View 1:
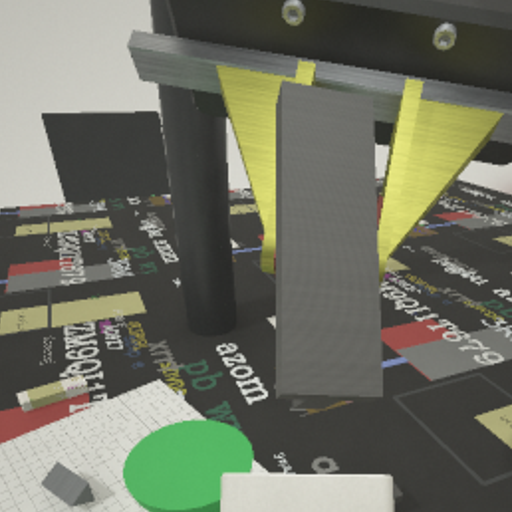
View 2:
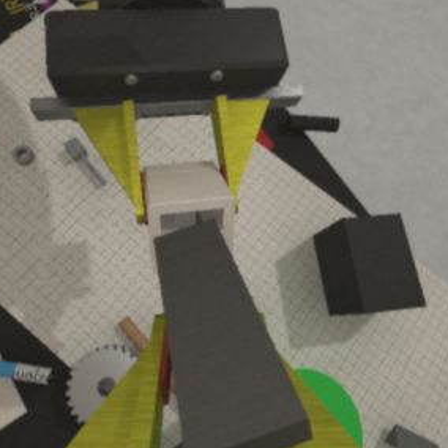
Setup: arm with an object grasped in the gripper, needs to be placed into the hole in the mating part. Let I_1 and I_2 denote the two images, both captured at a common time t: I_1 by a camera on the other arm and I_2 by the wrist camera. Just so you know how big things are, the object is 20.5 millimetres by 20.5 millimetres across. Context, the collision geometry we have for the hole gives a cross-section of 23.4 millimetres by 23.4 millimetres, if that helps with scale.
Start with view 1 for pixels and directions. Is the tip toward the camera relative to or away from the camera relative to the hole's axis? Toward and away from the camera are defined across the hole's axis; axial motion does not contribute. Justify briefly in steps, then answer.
View 1: tip at (319, 403), hole at (307, 476)
View 2: tip at (192, 252), hole at (192, 238)
Let g be the gap along the axis, d the offset away from view 1's camera, and s the offset to the right in view 1
s ≈ 2.6 mm
In view 1 it looks 15.5 mm out along the axis: 1.0 g - 0.02 d = 15.5
In view 2 it looks 4.7 mm out along the axis: 0.58 g + 0.79 d - 0.18 s = 4.7
Solving: g = 15.4 mm, d = -4.8 mm
Answer: Toward

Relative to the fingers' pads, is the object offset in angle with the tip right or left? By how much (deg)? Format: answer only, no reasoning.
Right, 12 degrees

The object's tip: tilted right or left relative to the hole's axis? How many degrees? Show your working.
Tip at (319, 403)
50 mm back along its center line: (316, 189)
If it were straight, that would be at (320, 194)
The difference has a component of 3.3 px left
At about 4.28 px/mm, that's 3.3 / 4.28 = 0.8 mm
Its tail end leans asin(0.8 / 50) = 1° that way, so its tip points right
Answer: Right, 1 degree

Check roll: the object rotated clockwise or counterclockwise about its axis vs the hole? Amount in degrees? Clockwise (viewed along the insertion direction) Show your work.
Across its tip, its midline runs from (272, 401) to (364, 404)
Matched to the hole, that would run from (271, 403) to (367, 402)
So it's rolled about 14° counterclockwise
Answer: Counterclockwise, 14 degrees

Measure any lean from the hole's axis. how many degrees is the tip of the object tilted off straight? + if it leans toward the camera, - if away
-2°

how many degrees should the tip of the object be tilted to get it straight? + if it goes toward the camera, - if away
+2°

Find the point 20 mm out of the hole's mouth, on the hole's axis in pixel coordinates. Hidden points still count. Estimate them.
(307, 386)

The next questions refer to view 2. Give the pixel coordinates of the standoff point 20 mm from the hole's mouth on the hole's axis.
(202, 272)

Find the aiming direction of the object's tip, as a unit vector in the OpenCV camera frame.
[-0.19, -0.45, 0.87]

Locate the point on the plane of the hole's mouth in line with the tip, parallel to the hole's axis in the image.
(185, 228)

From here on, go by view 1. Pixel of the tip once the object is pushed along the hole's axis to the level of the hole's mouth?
(319, 475)

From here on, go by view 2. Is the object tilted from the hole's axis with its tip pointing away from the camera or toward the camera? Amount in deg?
Away, 2 degrees

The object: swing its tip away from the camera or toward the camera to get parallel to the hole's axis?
Toward

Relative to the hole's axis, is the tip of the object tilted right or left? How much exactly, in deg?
Left, 1 degree
